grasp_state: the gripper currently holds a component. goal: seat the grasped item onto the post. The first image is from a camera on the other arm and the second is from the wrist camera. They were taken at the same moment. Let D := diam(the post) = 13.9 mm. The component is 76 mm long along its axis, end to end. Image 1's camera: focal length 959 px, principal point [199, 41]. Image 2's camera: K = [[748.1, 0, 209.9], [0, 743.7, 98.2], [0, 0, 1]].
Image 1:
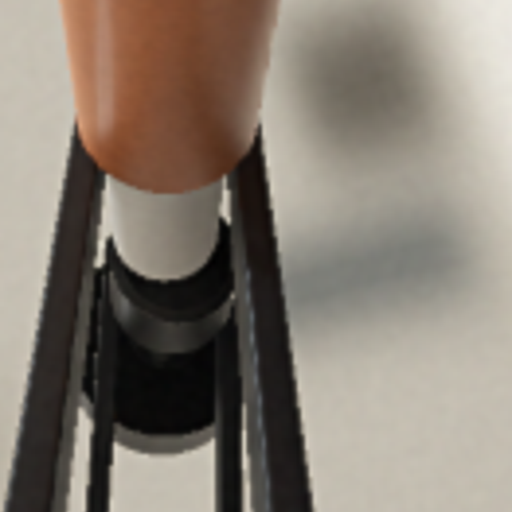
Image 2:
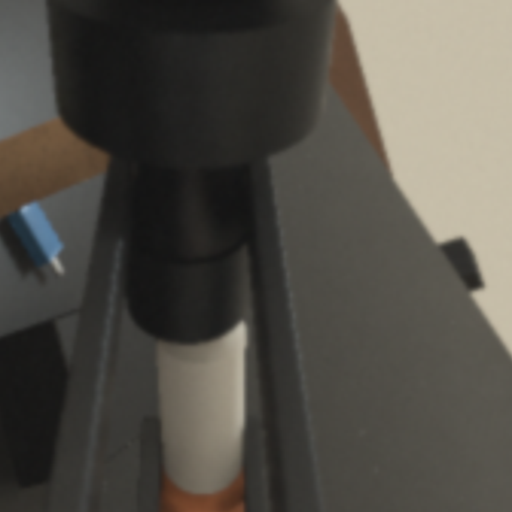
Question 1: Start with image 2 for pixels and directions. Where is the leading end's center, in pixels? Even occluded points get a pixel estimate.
[187, 298]
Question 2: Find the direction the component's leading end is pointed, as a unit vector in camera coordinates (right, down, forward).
[-0.03, 0.87, 0.49]
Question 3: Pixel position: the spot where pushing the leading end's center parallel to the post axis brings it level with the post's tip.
[188, 324]
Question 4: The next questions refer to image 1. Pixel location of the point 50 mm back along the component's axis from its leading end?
[162, 356]
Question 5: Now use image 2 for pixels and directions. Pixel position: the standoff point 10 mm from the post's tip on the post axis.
[198, 270]
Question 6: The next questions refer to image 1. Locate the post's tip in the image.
[165, 235]
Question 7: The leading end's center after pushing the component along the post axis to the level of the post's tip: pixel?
[177, 243]
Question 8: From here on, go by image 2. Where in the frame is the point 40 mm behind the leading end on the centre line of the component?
[191, 61]
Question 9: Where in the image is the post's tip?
[200, 319]
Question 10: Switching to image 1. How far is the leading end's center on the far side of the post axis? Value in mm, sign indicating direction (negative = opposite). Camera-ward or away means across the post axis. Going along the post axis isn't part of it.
-1.1
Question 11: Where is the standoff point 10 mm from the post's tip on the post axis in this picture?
[164, 260]
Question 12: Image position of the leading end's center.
[177, 257]
